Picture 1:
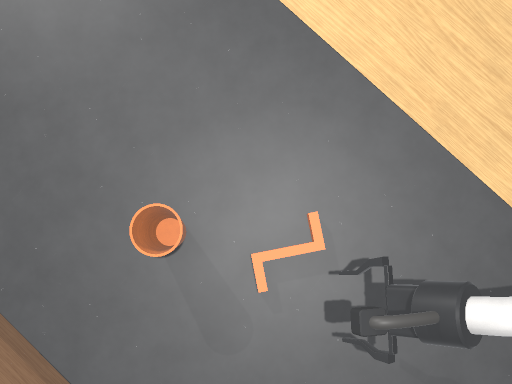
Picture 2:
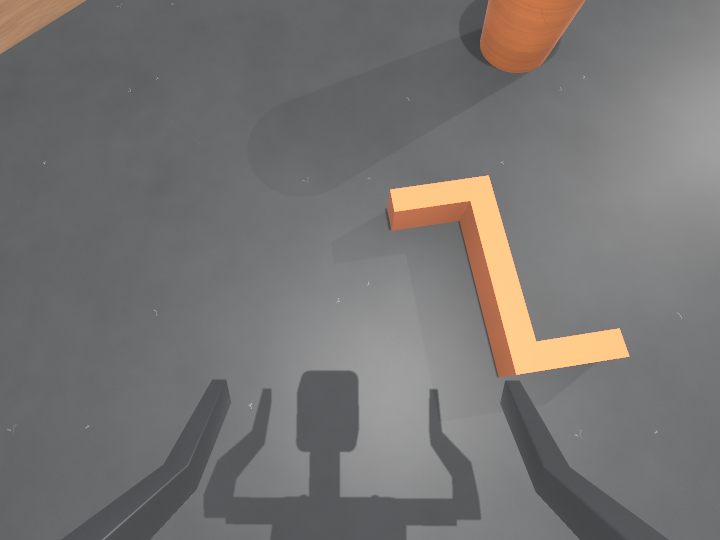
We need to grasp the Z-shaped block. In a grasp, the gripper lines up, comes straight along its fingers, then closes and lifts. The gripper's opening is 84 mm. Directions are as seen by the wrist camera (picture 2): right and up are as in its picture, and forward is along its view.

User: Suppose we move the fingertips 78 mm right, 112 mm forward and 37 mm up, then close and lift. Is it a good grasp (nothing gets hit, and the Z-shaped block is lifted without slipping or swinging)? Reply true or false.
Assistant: true

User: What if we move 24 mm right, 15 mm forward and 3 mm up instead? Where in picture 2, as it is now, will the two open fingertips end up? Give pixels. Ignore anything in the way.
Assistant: [313, 369] and [557, 370]

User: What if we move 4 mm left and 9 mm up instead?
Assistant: [216, 363] and [489, 364]

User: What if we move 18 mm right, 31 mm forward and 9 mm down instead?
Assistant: [301, 390] and [519, 391]
